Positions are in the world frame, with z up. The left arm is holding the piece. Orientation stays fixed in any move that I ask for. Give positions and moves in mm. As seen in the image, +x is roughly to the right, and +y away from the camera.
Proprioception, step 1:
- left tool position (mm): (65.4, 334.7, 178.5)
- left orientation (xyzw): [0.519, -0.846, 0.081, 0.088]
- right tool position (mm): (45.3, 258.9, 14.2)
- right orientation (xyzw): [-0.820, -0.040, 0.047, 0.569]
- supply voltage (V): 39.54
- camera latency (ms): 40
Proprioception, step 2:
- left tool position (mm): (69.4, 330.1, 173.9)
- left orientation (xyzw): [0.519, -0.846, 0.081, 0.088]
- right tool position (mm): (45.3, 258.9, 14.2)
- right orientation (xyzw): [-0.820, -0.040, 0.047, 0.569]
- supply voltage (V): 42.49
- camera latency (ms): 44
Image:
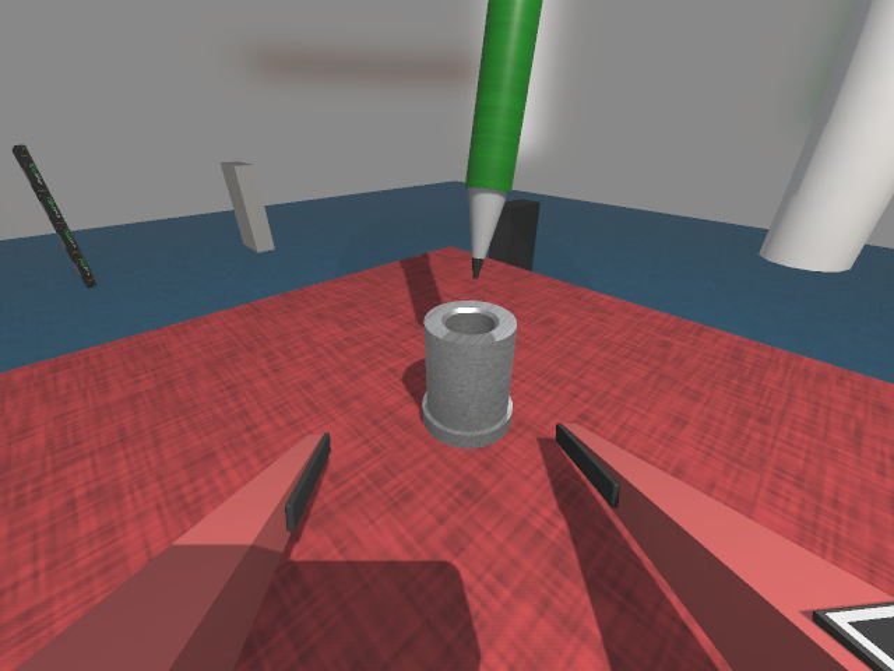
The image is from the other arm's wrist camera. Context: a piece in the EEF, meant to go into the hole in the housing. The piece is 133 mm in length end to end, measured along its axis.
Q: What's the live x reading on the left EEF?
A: 69.4 mm
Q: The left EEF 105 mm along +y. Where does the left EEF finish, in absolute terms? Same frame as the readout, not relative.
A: (69.4, 435.1, 173.9)
